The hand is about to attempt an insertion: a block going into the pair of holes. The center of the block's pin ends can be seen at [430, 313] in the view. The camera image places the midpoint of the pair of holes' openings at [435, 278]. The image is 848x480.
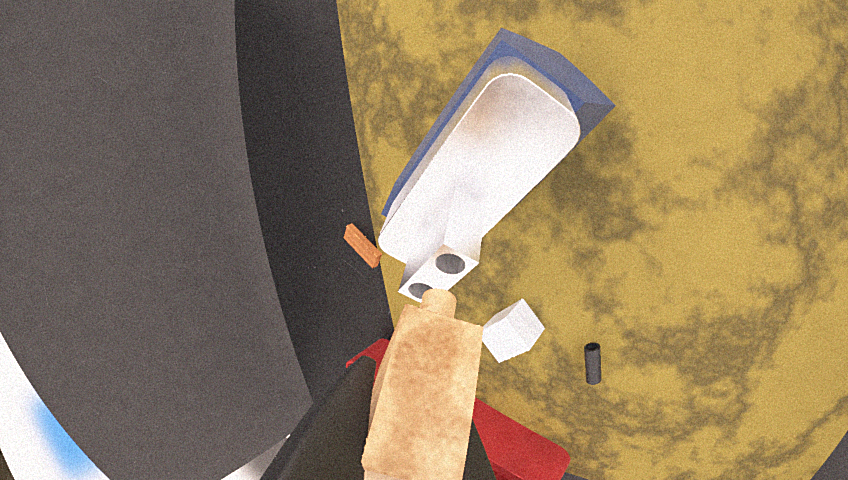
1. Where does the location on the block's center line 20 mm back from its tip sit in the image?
[415, 380]

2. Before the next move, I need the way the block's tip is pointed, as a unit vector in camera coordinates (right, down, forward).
[0.19, -0.69, 0.69]

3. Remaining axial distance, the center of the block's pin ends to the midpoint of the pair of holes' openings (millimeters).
14.1 mm

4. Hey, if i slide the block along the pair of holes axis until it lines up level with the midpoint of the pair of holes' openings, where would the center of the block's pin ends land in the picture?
[439, 274]

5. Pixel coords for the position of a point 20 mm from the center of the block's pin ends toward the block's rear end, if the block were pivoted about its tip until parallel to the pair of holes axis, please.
[415, 380]

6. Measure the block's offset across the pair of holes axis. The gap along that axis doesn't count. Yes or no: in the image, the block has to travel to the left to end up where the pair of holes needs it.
Yes

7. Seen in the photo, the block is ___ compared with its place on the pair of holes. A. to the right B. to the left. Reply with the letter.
A

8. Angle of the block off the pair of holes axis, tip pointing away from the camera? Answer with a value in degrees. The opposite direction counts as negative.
0

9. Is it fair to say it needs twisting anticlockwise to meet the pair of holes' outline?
No

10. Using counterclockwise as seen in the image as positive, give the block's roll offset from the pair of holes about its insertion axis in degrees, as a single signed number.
14

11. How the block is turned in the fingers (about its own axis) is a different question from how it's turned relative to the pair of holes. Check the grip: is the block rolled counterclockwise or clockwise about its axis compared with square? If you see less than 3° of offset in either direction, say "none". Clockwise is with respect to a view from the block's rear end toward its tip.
Counterclockwise

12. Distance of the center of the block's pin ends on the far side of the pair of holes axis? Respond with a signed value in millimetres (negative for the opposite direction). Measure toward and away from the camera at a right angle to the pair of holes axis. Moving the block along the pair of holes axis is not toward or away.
-2.4

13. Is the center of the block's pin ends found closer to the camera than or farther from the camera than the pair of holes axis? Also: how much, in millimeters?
2.4 mm closer
